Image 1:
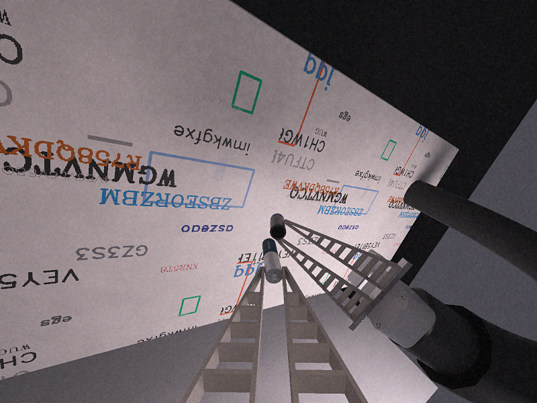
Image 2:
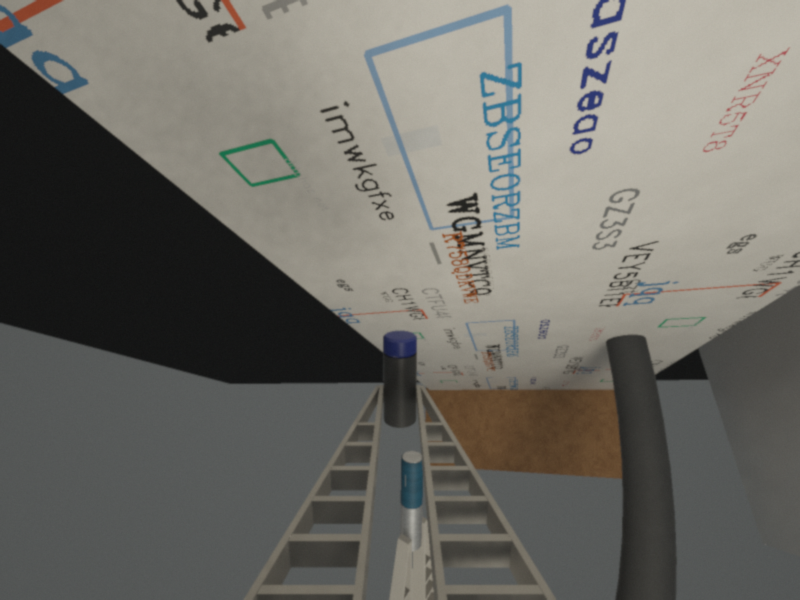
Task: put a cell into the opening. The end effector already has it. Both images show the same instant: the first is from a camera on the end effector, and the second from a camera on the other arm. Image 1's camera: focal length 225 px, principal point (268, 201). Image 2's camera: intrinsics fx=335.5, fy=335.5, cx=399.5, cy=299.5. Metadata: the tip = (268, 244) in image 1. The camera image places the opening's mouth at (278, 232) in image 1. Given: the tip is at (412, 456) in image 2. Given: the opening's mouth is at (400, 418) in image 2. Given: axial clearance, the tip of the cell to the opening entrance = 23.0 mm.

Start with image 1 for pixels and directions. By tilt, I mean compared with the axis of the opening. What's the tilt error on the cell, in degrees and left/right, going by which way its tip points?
5° left

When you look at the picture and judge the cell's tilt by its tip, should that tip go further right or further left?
The tip should go further right.

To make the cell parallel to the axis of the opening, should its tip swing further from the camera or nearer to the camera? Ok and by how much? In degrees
3° further
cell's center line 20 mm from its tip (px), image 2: (411, 496)
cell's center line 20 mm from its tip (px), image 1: (271, 256)
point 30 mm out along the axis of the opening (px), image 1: (278, 245)
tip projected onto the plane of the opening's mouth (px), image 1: (269, 234)
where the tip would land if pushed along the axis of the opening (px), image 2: (412, 412)

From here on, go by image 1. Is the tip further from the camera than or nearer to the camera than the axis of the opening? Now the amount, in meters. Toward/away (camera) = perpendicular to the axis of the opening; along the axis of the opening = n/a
0.0017 m further

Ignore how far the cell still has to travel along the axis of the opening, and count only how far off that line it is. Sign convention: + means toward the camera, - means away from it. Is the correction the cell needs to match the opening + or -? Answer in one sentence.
The correction is +.
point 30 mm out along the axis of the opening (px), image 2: (400, 478)
